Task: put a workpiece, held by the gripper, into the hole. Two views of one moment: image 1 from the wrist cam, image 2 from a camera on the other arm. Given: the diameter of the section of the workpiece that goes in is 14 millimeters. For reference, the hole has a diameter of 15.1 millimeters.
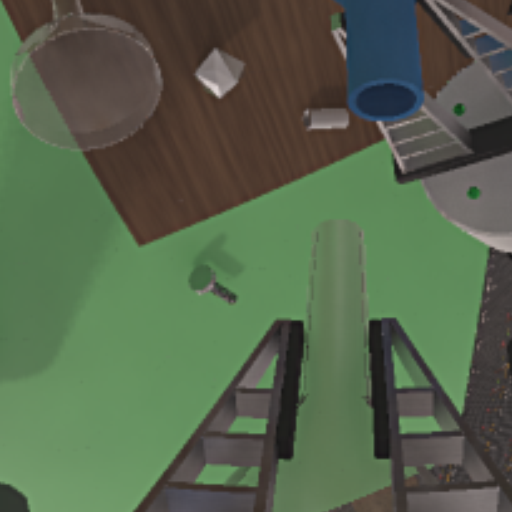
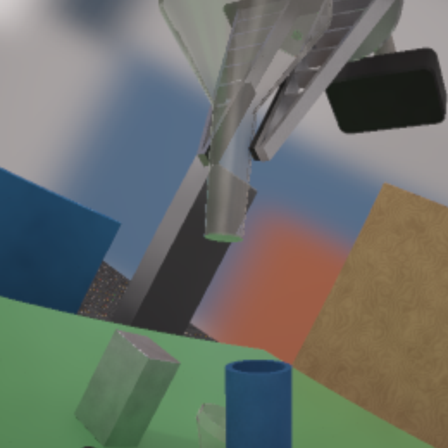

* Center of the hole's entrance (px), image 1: (386, 101)
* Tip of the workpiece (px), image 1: (338, 233)
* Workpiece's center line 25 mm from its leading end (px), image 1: (336, 332)
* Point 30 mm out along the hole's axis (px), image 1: (392, 210)
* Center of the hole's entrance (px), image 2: (258, 366)
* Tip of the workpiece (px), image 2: (223, 238)
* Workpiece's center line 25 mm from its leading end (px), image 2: (230, 156)
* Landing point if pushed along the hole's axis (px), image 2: (223, 360)
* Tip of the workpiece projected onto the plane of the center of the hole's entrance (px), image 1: (336, 99)

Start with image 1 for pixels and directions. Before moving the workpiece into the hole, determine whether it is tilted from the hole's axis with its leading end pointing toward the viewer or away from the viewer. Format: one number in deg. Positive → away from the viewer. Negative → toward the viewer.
10.9

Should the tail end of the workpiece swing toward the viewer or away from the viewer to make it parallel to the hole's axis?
Away

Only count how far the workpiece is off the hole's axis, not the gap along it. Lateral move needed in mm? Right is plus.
12.2 mm

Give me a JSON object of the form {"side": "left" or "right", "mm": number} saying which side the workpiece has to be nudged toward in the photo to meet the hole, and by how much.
{"side": "right", "mm": 12.2}

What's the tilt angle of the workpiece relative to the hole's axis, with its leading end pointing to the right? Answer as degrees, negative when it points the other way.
1.4

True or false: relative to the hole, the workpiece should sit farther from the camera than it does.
True

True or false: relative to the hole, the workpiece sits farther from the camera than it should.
False
